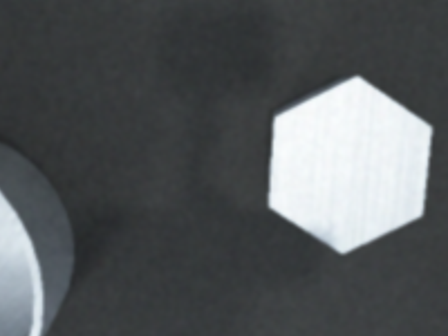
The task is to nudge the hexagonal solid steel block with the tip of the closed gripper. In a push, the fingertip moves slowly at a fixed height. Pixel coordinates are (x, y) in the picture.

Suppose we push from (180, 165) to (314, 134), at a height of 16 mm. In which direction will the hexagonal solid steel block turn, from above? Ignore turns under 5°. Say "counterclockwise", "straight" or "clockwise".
clockwise
